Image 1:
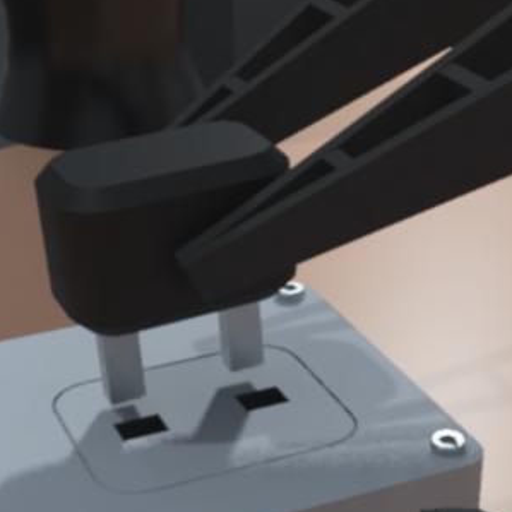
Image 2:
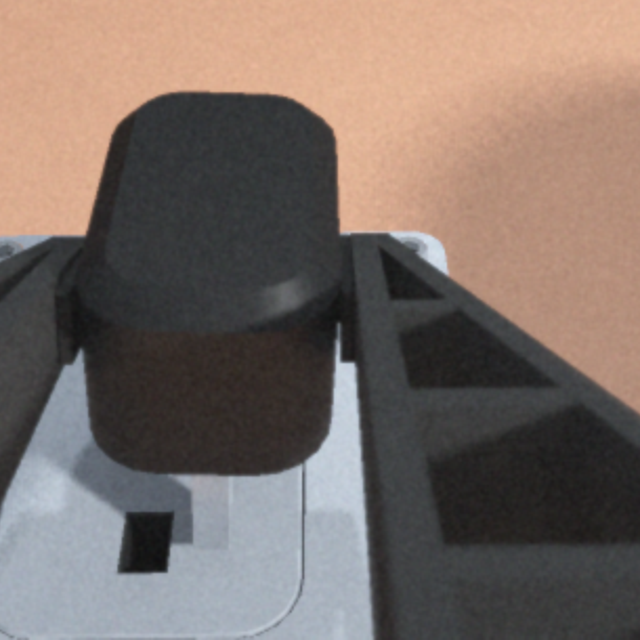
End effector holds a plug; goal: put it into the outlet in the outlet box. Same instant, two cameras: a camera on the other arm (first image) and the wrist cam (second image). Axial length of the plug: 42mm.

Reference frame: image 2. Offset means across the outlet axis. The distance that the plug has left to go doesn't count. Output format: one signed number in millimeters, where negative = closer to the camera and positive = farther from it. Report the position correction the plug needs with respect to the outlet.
1.4
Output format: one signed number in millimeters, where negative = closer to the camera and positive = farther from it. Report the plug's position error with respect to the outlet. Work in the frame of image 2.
-1.4
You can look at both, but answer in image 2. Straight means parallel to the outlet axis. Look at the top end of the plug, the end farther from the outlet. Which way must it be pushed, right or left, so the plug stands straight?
Left
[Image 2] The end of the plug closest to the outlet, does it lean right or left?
It leans left.
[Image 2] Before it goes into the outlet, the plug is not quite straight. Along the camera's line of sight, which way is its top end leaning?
Away from the camera
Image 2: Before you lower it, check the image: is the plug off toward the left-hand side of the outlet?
No
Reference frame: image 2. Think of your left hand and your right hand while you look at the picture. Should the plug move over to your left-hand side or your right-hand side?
It should move over to the left-hand side.
